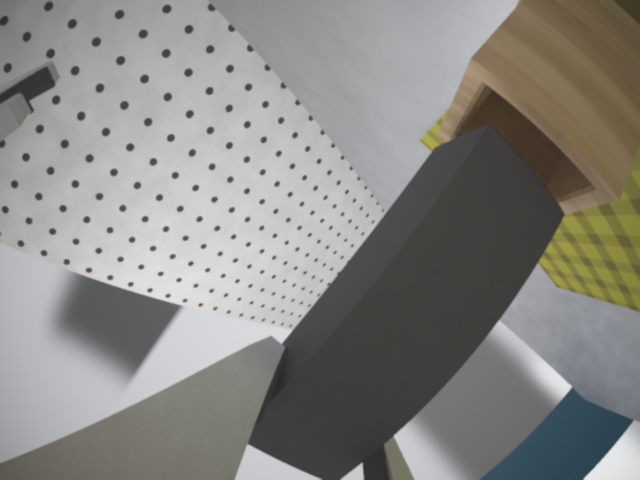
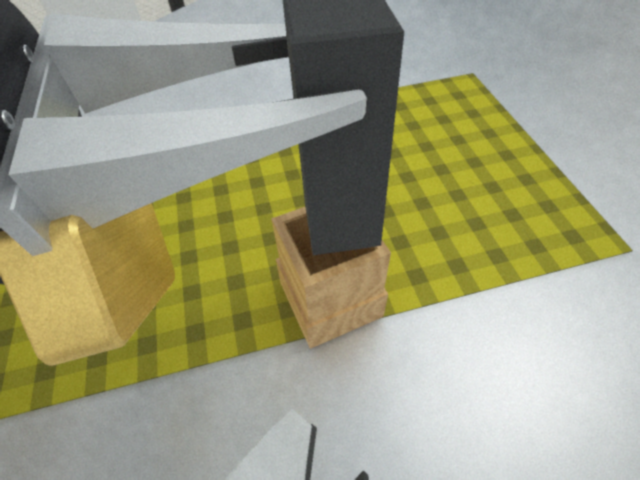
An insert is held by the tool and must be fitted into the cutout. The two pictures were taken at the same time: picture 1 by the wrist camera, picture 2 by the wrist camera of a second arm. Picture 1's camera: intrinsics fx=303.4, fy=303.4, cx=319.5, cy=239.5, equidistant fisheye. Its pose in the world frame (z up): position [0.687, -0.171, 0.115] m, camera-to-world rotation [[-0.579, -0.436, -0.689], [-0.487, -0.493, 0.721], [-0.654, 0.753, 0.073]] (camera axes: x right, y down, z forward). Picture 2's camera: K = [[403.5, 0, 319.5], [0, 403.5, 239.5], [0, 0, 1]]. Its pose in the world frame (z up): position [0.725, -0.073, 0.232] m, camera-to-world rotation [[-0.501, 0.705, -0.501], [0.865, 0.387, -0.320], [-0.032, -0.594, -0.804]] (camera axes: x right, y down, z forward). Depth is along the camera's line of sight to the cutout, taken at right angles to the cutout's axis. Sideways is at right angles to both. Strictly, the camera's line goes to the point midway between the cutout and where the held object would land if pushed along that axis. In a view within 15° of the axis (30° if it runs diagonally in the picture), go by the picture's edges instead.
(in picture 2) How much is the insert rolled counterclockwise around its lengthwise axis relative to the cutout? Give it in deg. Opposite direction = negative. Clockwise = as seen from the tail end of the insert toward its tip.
-16
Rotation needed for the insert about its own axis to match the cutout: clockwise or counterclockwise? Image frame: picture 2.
Counterclockwise
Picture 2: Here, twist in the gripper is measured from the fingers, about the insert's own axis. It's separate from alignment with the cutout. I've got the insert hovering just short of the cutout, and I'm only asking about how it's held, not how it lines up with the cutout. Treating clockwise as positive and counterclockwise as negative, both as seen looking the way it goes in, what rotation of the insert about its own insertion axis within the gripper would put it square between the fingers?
-6°
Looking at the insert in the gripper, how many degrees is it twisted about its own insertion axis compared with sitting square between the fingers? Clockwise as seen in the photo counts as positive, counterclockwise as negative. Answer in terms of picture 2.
6°
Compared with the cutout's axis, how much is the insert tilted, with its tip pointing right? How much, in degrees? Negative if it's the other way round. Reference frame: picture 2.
+1
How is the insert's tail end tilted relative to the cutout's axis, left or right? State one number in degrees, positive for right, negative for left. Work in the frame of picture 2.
-1
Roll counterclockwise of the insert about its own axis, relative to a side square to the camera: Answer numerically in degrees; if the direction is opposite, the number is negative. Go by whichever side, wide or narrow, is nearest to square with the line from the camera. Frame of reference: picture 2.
+9
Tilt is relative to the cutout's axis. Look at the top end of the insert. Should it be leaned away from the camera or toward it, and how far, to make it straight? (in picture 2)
Toward the camera, 3 degrees
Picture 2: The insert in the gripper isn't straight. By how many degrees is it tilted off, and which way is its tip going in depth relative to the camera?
3°, tip toward the camera
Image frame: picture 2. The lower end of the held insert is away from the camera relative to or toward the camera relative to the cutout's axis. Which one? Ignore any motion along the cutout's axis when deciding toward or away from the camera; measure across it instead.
Away
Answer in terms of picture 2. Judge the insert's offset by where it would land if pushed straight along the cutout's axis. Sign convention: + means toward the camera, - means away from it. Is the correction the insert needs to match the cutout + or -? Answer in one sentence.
The correction is +.
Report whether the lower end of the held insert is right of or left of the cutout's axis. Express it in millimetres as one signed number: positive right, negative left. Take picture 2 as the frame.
+6.3
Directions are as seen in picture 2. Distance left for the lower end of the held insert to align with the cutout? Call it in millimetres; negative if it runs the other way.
+6.3
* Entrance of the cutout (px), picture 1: (513, 158)
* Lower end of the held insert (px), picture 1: (498, 173)
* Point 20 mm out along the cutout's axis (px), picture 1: (475, 211)
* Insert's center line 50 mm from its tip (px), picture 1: (397, 312)
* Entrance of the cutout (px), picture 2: (328, 235)
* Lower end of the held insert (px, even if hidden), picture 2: (341, 226)
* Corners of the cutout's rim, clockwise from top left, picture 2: (284, 222), (344, 200), (375, 248), (310, 273)
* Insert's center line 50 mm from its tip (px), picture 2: (340, 145)
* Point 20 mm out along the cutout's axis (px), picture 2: (328, 209)
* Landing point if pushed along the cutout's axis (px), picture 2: (341, 230)
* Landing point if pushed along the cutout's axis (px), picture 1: (503, 165)
